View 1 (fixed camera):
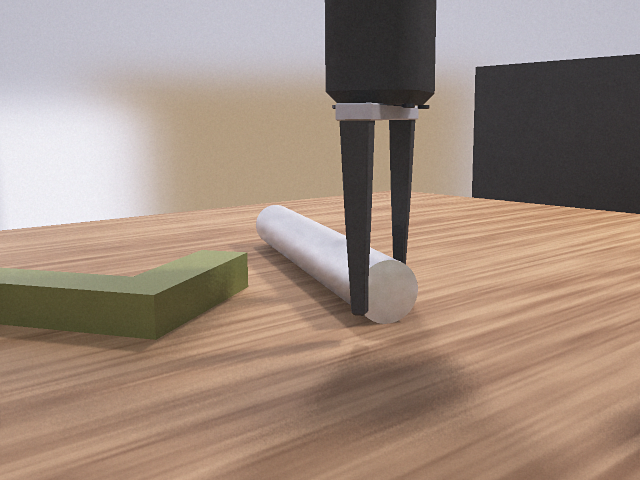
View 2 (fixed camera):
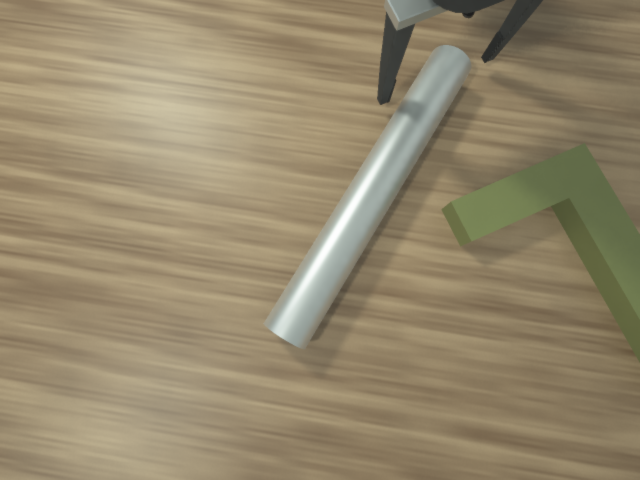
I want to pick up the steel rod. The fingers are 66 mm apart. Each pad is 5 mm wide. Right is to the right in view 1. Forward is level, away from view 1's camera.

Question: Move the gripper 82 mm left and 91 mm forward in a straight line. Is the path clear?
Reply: No.
